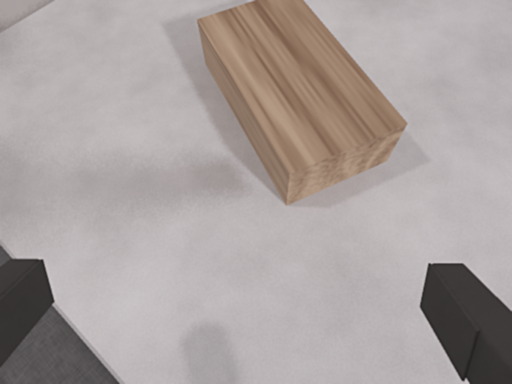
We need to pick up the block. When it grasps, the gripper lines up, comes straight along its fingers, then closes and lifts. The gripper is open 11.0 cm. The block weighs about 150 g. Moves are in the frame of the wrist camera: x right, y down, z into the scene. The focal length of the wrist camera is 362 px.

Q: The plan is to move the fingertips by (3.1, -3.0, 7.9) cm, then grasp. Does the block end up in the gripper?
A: No.

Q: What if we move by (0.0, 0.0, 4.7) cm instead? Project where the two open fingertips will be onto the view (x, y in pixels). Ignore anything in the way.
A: (111, 253) and (371, 256)

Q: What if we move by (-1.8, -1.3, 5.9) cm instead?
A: (84, 220) and (323, 222)
